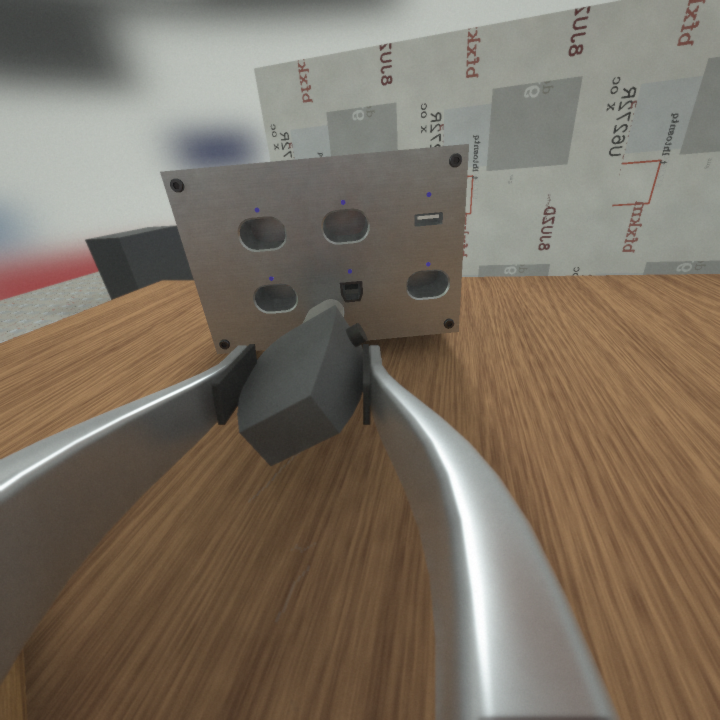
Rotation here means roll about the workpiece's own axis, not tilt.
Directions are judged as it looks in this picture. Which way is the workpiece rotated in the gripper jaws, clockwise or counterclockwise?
counterclockwise
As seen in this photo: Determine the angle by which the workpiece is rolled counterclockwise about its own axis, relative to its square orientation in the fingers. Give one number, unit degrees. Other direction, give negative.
31
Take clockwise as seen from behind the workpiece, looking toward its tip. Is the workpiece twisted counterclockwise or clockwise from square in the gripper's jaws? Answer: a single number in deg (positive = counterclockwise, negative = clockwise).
31
